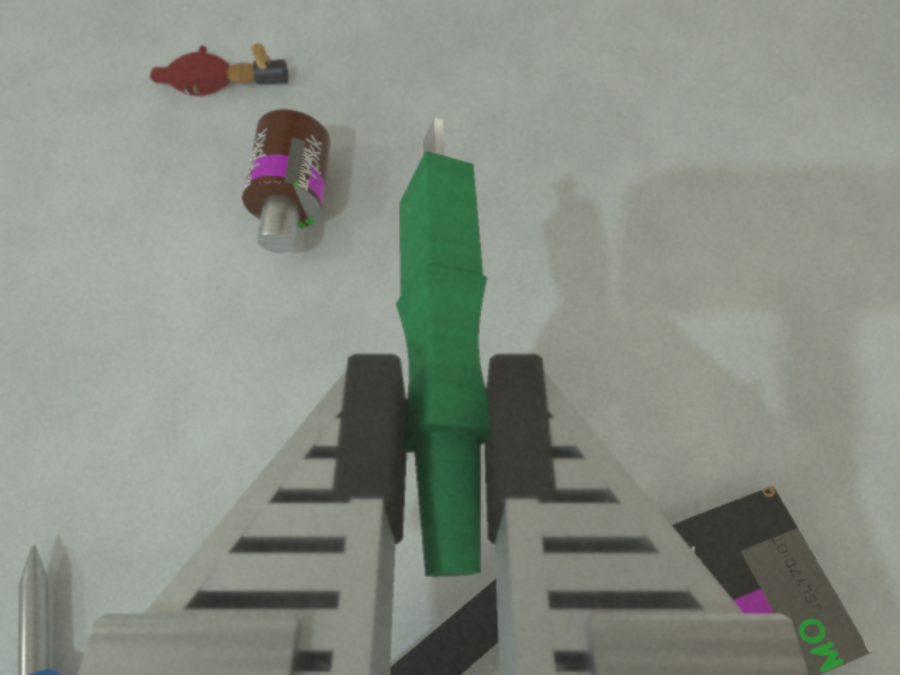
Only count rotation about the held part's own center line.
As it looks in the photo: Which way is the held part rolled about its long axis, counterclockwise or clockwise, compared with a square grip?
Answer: Clockwise
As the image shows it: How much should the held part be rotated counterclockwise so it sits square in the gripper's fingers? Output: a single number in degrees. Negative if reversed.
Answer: 23
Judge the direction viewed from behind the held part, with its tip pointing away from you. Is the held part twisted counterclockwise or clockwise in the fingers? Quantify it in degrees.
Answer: Clockwise, 23 deg
